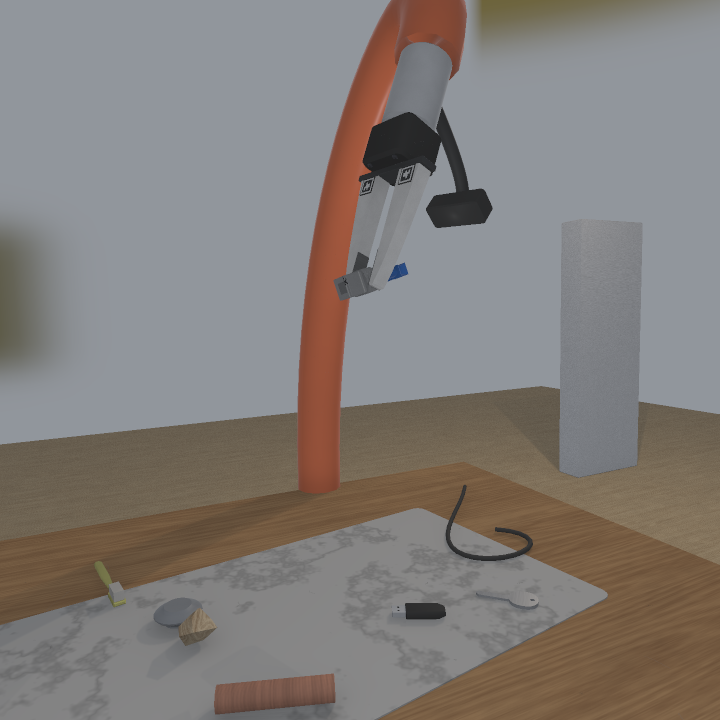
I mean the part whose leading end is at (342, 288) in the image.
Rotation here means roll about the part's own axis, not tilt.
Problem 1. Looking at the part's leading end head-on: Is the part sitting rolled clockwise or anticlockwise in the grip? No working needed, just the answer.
Anticlockwise

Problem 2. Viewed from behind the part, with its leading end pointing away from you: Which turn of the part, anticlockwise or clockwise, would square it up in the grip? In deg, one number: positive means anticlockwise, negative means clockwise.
+11

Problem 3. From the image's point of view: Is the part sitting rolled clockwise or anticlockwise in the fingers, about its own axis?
Anticlockwise
